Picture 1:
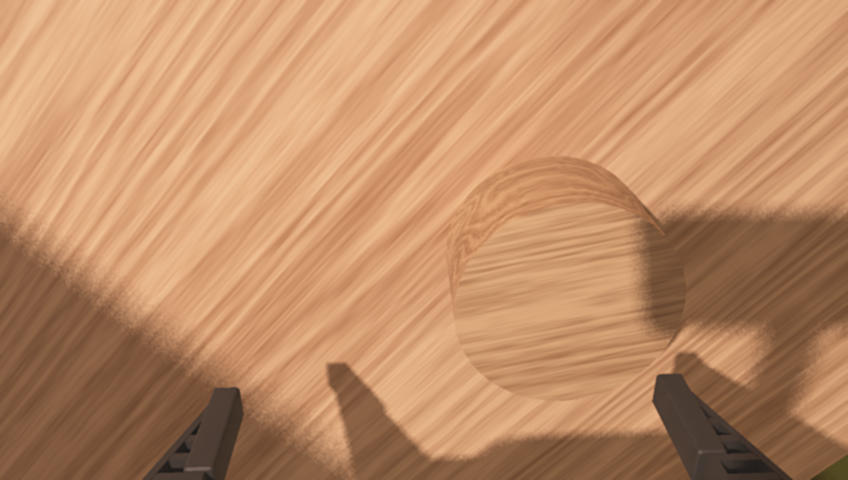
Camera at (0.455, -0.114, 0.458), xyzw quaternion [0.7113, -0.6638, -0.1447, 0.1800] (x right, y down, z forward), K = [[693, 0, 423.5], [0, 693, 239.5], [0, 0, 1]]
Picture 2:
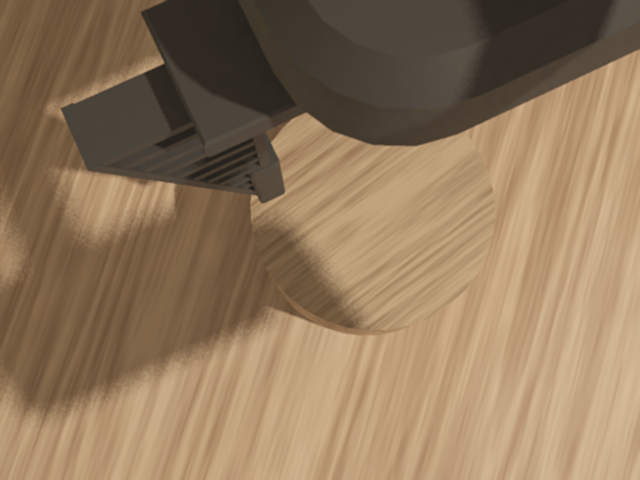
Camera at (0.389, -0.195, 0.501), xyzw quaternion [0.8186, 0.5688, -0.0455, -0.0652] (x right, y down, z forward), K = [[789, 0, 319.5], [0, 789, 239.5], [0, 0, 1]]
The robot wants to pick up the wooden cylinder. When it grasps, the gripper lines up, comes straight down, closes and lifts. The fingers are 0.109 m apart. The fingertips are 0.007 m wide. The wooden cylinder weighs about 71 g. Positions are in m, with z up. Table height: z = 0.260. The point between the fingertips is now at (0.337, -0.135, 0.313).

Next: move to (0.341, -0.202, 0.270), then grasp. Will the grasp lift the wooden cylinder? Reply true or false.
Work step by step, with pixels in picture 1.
Open fingertips: (479, 314) and (812, 304)
Their height above the table: 0.010 m
Way in: a finger hits the wooden cylinder at (481, 374).
Answer: false

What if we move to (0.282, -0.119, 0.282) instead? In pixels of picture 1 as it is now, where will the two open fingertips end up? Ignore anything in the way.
(221, 469) and (542, 458)

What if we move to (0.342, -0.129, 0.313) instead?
(218, 384) and (635, 371)
